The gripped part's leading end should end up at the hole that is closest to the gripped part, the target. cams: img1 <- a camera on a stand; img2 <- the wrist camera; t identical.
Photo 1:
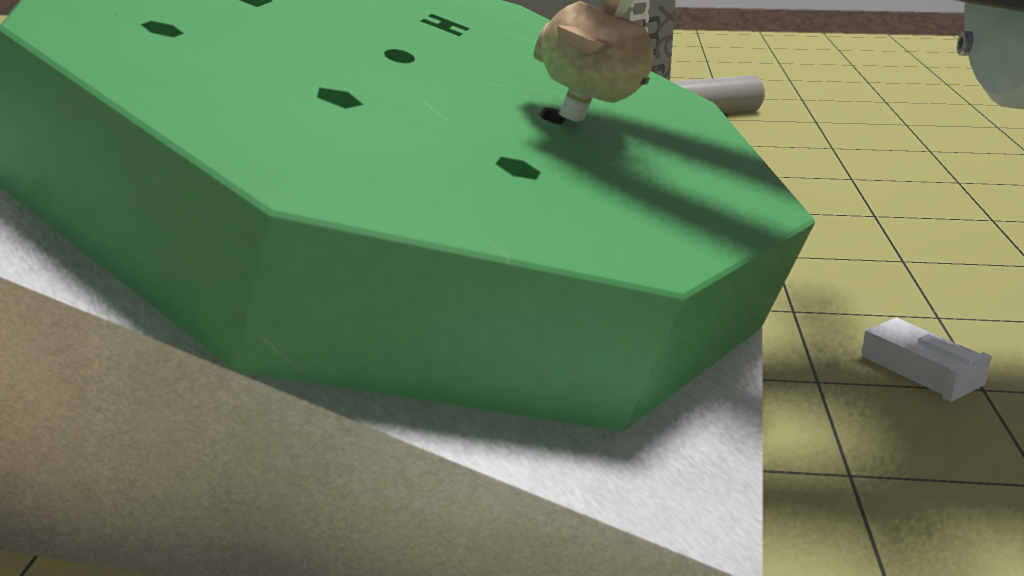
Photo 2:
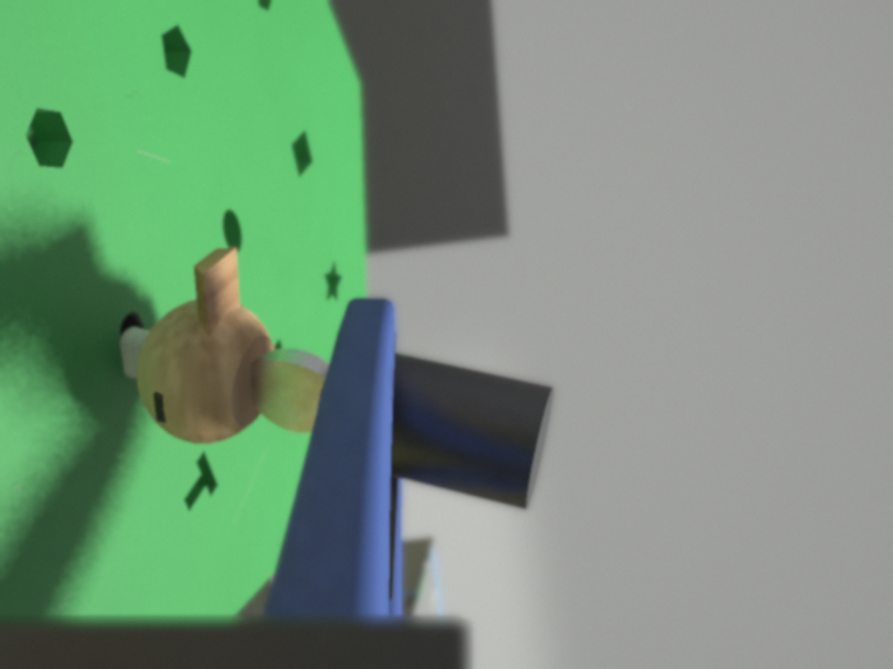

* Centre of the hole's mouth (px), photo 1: (553, 115)
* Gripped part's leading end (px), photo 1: (571, 116)
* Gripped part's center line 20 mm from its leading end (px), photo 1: (610, 18)
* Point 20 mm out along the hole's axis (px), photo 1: (588, 18)
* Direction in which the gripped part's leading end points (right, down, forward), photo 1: [-0.36, 0.88, 0.32]
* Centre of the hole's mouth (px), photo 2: (136, 339)
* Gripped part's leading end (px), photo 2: (130, 352)
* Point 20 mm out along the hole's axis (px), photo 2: (251, 348)
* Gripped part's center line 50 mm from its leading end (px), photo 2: (446, 426)
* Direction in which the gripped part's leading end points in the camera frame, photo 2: [-0.96, -0.20, 0.20]
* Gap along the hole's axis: 0.0012 m
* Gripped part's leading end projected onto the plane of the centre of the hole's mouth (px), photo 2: (123, 351)
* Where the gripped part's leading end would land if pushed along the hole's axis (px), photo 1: (569, 122)
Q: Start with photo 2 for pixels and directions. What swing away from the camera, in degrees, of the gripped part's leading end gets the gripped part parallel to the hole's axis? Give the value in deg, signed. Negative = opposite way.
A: 5
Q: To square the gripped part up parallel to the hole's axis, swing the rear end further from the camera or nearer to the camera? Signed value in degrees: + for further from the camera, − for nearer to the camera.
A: -5
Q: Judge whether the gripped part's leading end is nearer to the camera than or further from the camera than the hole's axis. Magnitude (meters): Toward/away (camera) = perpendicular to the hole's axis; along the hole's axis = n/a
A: Nearer, 0.0027 m
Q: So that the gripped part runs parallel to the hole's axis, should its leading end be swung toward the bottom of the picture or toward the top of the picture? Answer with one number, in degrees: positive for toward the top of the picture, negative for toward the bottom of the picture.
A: -7
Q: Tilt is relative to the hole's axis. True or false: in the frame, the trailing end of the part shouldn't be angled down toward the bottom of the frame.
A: True
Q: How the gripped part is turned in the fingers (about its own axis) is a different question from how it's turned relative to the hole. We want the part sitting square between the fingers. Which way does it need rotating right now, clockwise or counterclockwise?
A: It needs rotating counterclockwise, by 15°.
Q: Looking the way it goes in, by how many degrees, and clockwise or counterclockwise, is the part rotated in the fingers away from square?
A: It's rotated 15° clockwise away from square.
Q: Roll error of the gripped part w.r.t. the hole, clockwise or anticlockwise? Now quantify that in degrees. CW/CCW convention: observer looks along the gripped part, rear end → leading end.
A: Clockwise, 9°
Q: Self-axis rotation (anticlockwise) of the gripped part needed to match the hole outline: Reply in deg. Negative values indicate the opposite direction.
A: 9
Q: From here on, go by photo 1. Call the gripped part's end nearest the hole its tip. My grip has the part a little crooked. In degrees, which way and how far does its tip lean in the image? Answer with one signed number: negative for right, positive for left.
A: 2°
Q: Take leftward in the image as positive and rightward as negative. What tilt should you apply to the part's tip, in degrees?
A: -2°
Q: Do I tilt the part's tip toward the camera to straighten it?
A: No.
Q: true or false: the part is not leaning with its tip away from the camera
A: true
